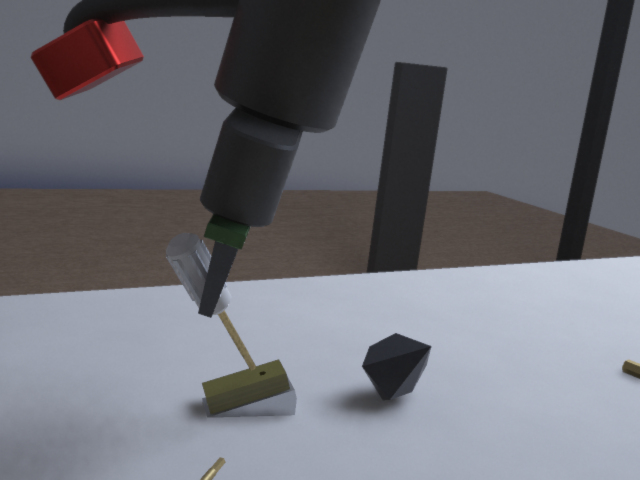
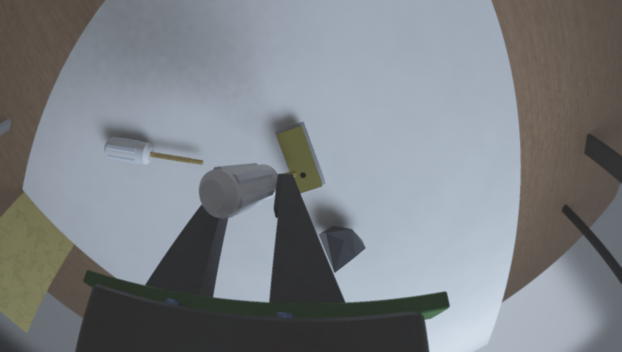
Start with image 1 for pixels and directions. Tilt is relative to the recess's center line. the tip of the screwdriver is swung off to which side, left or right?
right

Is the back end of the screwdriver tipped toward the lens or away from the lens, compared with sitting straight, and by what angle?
Toward the lens, 12°

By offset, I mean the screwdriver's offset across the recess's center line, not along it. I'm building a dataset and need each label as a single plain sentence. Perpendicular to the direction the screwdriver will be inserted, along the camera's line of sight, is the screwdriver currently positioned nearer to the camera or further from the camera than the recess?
It is positioned nearer to the camera.

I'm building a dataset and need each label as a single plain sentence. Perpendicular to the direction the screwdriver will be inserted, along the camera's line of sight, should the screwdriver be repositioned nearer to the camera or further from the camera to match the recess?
It should be repositioned further from the camera.

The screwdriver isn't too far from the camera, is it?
No, it isn't.

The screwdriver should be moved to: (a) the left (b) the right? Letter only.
b

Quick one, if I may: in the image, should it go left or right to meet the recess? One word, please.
right
